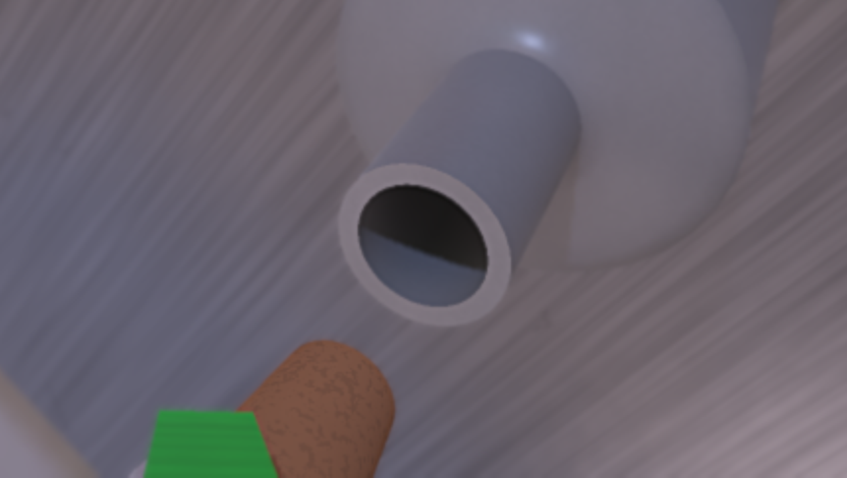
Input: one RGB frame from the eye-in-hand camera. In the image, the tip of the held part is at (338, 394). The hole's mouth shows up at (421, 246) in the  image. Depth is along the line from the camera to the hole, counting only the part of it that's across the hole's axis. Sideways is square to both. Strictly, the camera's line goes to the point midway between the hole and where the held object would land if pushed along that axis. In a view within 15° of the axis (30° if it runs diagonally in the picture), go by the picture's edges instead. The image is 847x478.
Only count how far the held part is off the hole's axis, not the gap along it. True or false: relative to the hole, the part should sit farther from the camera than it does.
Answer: False
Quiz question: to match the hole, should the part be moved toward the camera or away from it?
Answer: Toward it
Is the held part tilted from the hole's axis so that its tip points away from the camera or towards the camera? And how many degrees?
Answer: 3° away
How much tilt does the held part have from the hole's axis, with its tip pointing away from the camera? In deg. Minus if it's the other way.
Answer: 3
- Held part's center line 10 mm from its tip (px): (289, 470)
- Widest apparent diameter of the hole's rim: 141 px
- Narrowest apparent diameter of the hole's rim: 109 px
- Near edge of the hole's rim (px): (451, 199)
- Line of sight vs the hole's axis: 37°
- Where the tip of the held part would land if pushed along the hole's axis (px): (424, 261)
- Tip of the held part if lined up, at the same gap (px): (334, 377)
